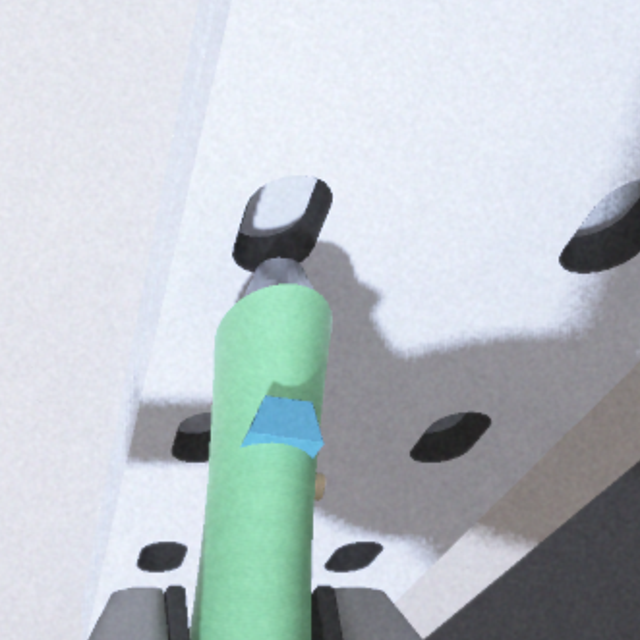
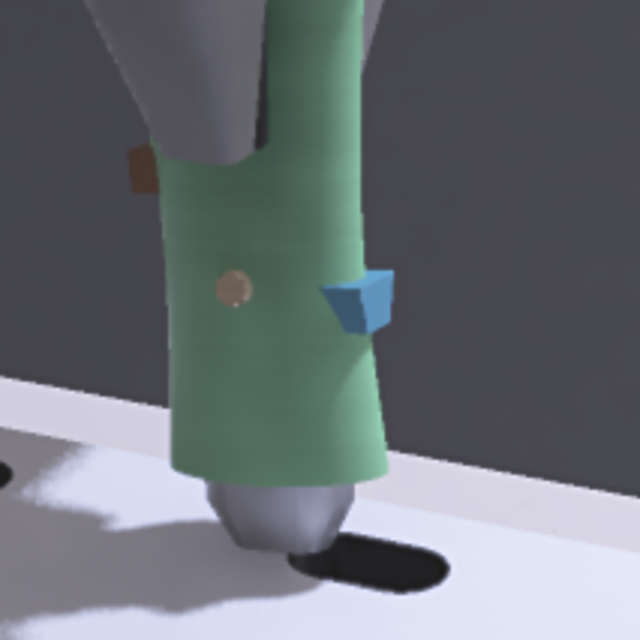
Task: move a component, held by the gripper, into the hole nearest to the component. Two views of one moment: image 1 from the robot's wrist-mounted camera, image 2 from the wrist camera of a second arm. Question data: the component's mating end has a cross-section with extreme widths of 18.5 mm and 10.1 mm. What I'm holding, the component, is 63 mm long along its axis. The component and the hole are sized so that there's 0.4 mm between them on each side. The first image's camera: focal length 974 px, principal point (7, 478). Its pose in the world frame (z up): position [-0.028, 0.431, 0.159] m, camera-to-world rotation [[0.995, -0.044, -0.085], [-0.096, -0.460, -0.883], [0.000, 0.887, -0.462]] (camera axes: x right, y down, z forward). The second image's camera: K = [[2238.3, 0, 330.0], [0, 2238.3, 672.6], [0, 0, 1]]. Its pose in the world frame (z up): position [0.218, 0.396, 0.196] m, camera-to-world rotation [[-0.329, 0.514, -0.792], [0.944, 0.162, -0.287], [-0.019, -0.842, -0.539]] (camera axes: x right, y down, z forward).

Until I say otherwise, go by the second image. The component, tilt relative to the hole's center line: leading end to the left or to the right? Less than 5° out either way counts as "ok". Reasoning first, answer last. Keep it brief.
Leading end at (283, 543)
30 mm back along its center line: (265, 293)
If it were straight, that would be at (275, 308)
The difference has a component of 10.3 px to the left
At about 8.85 px/mm, that's 10.3 / 8.85 = 1.2 mm
Its tail end leans asin(1.2 / 30) = 2° that way, so its leading end points to the right
Final answer: ok

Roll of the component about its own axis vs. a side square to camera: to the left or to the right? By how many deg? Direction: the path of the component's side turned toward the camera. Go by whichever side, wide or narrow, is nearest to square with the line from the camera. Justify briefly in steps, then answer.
Across its leading end, its midline runs from (239, 539) to (328, 547)
Square to the camera, that would run from (233, 546) to (333, 539)
So it's rolled about 28° to the left
Final answer: 28° left

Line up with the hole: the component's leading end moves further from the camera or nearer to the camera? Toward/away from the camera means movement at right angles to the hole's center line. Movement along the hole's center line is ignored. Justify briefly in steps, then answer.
The second image: leading end at (283, 543), hole at (368, 562)
The first image: leading end at (275, 280), hole at (280, 227)
Let g be the gap along the axis, d the offset away from the second image's camera, and s the offset to the right in the second image
s ≈ -10.0 mm
In the second image it looks 2.4 mm out along the axis: 0.87 g + 0.5 d + 0.01 s = 2.4
In the first image it looks -2.0 mm across the axis (right is positive): -1.0 d - 0.09 s = -2.0
Solving: g = 1.2 mm, d = 2.9 mm
Final answer: Nearer

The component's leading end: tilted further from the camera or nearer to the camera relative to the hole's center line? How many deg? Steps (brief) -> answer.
If it were straight, the component would be seen about 61° from end-on
It's seen about 72° from end-on
Its tail end leans 72 - 61 = 11° further from the camera, so its leading end points nearer to the camera
Final answer: 11° nearer
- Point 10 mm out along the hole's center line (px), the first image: (290, 283)
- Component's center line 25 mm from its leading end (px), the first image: (263, 431)
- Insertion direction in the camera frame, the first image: [0.00, -0.89, 0.46]
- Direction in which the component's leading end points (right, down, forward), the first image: [0.16, -0.92, 0.35]
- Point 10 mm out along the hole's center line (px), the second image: (367, 487)
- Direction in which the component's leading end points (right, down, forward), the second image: [0.06, 0.93, 0.36]
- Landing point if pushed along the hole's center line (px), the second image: (283, 551)
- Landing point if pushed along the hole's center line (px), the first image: (274, 274)

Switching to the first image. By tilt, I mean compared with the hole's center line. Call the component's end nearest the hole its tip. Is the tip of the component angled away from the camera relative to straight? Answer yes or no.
no

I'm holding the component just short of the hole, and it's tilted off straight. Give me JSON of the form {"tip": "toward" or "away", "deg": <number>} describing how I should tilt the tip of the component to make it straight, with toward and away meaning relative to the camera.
{"tip": "away", "deg": 3}

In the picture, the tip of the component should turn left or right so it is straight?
left

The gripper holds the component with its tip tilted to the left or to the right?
The tip is tilted to the right.
